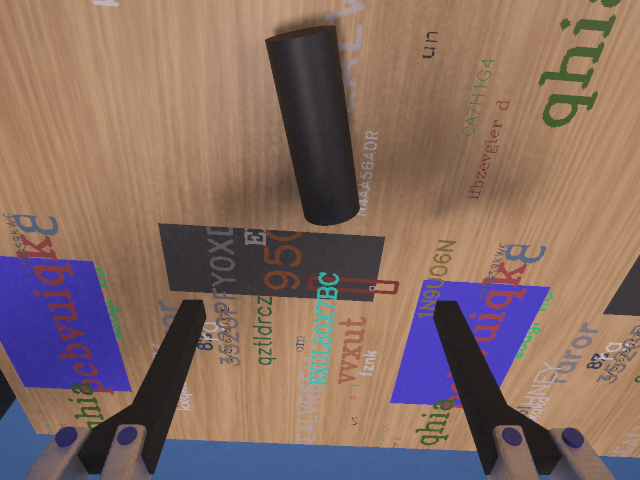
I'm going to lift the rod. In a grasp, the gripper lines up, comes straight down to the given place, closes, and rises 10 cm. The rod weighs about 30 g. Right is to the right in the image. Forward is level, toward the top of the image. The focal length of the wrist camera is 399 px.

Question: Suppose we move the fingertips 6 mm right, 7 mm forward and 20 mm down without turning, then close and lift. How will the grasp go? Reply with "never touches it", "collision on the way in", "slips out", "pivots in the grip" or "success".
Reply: never touches it

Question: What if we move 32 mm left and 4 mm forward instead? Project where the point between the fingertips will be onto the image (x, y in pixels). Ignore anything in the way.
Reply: (231, 300)

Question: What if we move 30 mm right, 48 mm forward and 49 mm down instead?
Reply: (394, 135)
